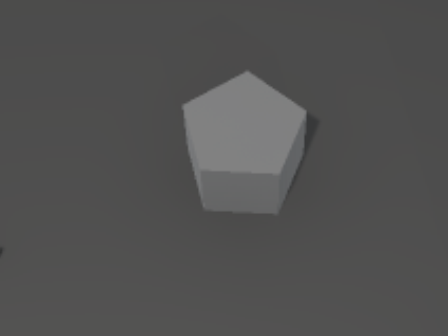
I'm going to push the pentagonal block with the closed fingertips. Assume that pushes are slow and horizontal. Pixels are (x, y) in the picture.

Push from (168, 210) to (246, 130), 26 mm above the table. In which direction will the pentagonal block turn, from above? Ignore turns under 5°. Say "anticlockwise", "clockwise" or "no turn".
no turn
